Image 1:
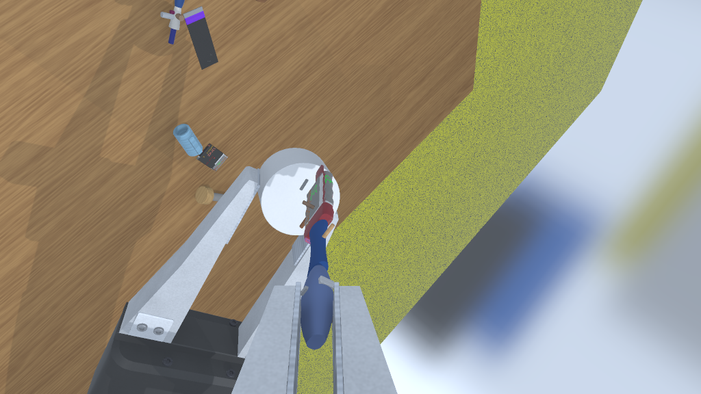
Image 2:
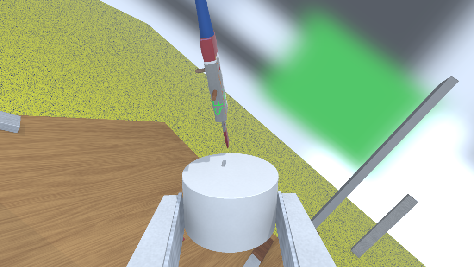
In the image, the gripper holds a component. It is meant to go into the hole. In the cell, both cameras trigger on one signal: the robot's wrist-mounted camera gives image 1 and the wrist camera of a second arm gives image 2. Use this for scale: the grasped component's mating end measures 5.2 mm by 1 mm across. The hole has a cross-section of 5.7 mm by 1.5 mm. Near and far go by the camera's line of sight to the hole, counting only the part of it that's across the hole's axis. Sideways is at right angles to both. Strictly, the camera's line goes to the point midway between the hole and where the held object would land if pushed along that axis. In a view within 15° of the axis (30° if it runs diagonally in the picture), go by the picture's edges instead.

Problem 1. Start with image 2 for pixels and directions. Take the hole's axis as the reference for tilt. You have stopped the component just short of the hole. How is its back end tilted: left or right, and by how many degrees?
Left, 9.1°

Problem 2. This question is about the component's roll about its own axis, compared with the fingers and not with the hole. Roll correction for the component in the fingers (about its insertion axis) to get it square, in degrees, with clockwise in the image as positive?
-30.5°

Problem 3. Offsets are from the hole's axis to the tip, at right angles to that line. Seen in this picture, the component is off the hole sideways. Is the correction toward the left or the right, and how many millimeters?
Toward the left, 1.6 mm

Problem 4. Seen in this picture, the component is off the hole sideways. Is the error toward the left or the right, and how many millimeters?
Toward the right, 1.6 mm

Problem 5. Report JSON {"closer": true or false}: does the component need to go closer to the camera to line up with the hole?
{"closer": true}

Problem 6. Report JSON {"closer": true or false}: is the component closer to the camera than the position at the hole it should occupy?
{"closer": false}

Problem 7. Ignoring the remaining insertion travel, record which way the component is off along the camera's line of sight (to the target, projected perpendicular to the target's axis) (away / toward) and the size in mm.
Away, 10.1 mm

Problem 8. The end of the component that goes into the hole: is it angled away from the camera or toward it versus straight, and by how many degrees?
Away from the camera, 11.4°
